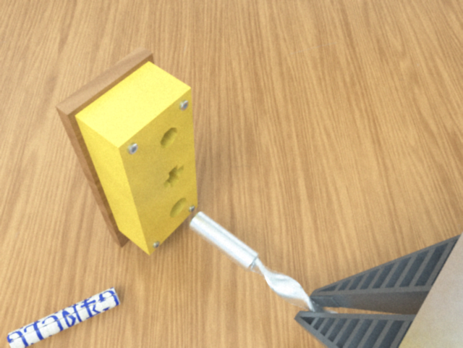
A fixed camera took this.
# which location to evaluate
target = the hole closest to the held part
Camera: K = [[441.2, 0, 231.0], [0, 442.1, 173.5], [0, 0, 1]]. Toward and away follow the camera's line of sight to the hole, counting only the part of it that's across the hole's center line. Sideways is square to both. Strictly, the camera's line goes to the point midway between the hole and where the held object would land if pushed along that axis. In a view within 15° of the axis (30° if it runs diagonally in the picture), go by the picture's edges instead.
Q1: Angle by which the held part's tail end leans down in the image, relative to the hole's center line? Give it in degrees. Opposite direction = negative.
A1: 0

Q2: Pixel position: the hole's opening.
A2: [178, 207]

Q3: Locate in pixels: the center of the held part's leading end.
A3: [194, 219]

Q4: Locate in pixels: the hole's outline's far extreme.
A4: [181, 210]

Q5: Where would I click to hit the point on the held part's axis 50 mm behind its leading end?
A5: [270, 276]

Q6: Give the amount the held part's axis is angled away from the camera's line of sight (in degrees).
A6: 71°

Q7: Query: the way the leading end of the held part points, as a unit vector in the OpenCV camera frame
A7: [-0.78, -0.53, 0.32]

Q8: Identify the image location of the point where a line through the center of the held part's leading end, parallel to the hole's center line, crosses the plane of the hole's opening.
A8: [179, 207]

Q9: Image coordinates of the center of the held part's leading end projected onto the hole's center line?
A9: [193, 219]

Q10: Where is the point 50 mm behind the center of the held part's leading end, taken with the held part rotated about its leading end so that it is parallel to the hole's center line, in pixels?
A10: [270, 276]
